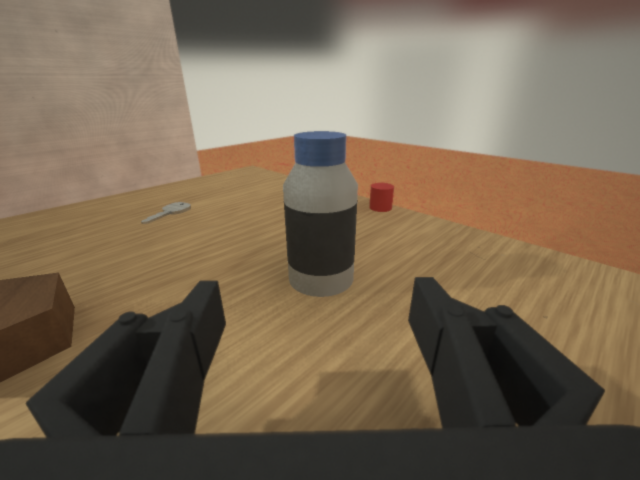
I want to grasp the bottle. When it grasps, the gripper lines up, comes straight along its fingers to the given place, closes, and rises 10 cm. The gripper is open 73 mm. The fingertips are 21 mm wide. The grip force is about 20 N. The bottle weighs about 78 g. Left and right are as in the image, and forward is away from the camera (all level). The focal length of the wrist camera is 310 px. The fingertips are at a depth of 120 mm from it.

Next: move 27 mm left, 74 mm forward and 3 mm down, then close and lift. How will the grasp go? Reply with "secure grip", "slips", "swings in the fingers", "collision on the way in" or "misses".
collision on the way in
